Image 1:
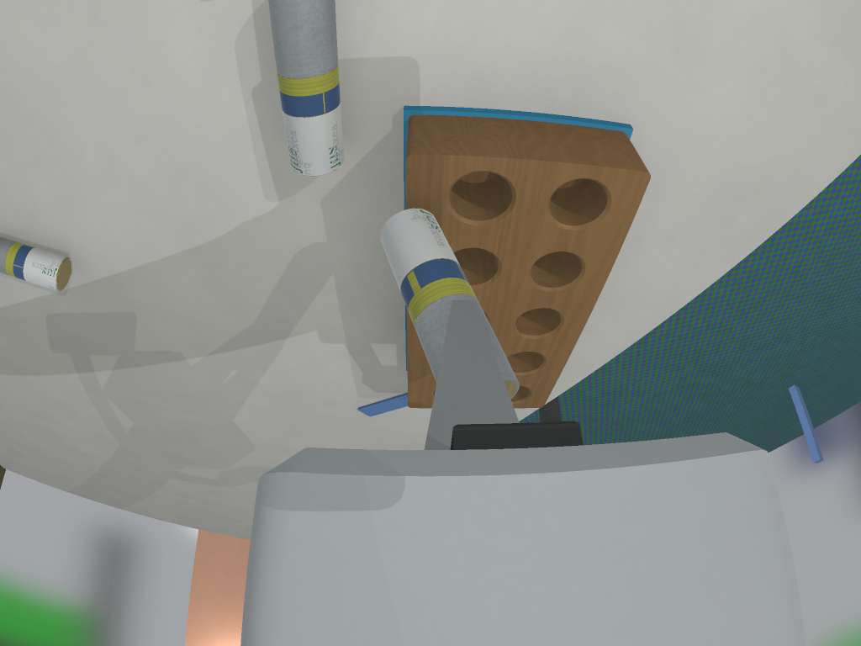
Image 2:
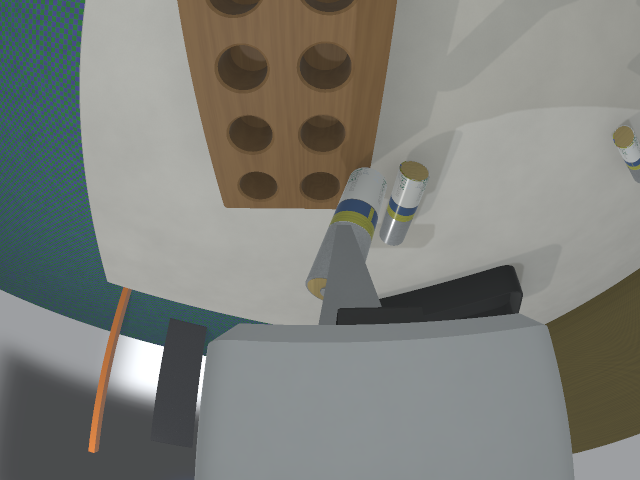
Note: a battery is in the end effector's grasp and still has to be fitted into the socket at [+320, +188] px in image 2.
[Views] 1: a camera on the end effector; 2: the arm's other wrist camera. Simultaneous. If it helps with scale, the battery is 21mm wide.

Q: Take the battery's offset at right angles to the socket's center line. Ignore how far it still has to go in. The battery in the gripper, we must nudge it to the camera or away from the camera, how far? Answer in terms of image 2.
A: Away from the camera, 7.0 mm.
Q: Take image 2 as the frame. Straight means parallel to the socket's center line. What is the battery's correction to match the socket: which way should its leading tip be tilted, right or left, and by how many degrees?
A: Left, 18 degrees
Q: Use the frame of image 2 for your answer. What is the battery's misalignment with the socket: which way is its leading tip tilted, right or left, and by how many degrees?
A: Right, 18 degrees
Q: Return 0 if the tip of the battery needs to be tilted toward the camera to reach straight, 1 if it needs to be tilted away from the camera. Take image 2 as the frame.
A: 0
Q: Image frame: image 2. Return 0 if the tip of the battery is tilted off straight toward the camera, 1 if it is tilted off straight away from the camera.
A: 1
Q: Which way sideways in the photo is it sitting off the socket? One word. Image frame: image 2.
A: right
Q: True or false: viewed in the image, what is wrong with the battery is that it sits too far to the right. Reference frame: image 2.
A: True
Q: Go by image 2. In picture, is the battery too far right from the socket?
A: Yes
